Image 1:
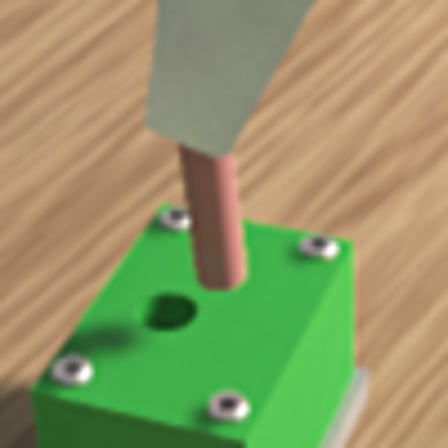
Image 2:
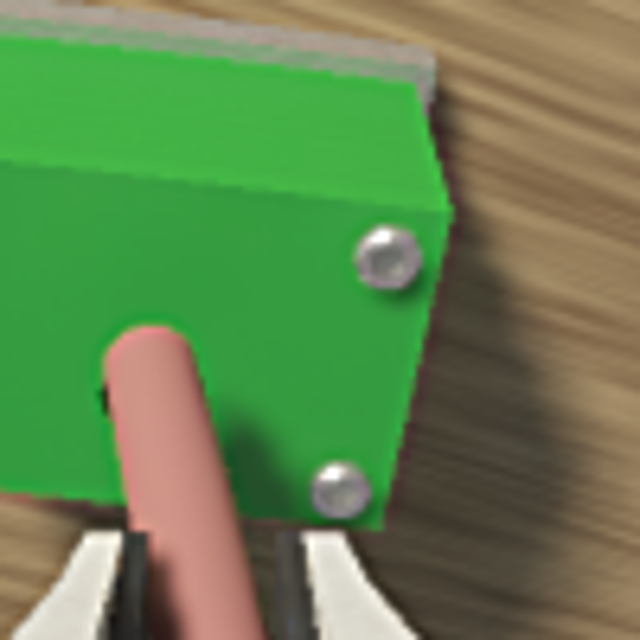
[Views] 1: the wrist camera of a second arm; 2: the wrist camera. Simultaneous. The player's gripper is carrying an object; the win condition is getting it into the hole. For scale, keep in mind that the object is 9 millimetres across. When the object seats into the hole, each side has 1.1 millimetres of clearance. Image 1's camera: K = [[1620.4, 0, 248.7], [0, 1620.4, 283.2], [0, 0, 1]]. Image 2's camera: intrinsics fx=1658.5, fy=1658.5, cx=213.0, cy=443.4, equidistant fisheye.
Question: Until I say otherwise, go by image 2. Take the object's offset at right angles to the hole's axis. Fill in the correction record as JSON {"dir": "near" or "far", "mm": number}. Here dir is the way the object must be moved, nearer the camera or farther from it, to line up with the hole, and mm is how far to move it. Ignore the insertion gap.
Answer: {"dir": "far", "mm": 10.5}
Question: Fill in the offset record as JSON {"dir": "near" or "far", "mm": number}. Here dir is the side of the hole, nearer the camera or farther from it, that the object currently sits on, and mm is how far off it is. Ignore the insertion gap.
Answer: {"dir": "near", "mm": 10.5}
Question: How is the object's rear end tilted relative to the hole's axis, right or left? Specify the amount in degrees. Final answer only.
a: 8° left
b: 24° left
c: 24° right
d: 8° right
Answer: d
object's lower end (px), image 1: (219, 273)
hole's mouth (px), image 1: (167, 311)
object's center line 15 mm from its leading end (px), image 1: (212, 212)
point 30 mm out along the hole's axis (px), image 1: (154, 175)
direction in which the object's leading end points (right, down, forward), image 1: [0.07, 0.68, 0.73]
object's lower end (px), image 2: (150, 366)
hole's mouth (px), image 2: (153, 397)
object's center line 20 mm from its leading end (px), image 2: (176, 485)
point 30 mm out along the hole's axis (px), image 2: (143, 577)
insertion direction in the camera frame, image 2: [0.00, -0.57, 0.82]
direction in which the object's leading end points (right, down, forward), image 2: [-0.15, -0.56, 0.82]
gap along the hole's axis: 10.5 mm
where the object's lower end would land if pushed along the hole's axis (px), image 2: (153, 312)
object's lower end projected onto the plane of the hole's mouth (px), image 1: (222, 319)
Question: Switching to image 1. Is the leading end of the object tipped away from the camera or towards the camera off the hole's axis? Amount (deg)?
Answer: 8° away
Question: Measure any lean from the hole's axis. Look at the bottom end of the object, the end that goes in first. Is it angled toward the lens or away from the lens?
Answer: away
